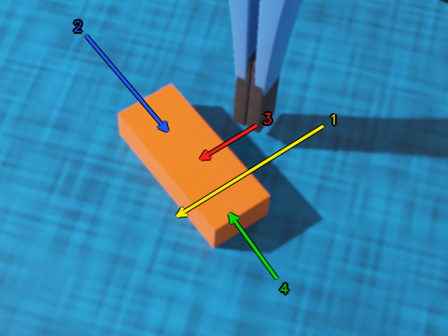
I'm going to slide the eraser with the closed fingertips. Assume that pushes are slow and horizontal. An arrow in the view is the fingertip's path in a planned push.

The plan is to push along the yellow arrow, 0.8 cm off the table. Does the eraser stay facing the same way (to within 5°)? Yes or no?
No
